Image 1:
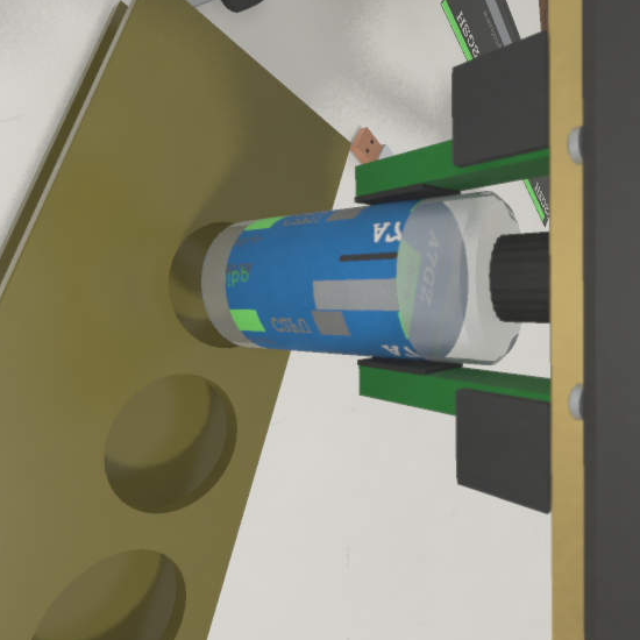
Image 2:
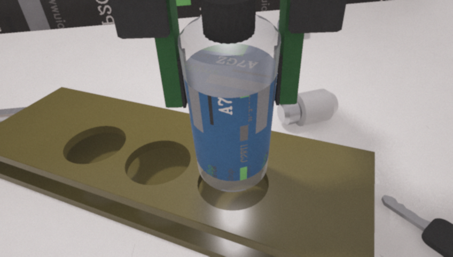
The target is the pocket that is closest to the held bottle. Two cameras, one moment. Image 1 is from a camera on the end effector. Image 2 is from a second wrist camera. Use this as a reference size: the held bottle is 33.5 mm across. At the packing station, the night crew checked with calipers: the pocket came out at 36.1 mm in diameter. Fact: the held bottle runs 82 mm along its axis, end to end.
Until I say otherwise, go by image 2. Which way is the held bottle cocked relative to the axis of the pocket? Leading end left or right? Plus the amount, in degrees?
0°

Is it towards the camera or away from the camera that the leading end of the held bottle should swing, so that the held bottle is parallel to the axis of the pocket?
towards

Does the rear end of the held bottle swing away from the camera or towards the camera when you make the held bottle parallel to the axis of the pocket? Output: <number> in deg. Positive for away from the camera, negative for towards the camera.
9

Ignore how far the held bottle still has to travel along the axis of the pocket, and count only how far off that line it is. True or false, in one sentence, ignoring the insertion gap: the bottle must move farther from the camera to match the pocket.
False, it must not move farther from the camera.

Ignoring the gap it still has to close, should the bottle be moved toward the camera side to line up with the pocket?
Yes

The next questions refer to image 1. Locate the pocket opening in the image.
(230, 285)

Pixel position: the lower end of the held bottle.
(248, 284)

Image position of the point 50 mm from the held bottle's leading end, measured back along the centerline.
(411, 280)

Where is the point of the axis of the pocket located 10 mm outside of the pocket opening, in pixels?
(249, 284)

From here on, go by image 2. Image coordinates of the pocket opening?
(233, 181)

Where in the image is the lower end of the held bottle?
(232, 164)

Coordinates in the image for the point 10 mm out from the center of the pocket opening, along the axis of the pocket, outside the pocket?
(232, 167)

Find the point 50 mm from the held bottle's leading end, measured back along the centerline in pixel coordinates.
(230, 81)

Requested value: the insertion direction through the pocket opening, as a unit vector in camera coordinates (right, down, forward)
[0.03, 0.81, 0.58]

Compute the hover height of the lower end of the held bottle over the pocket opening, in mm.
10.8 mm

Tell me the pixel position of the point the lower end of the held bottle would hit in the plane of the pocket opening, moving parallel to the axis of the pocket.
(233, 180)

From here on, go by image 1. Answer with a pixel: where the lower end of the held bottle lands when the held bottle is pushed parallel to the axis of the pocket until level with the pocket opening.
(226, 285)

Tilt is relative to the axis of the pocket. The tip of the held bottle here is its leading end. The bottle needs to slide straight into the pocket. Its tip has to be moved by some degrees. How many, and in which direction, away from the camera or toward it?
9 degrees, away from the camera.

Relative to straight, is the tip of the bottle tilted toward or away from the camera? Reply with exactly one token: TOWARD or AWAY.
TOWARD
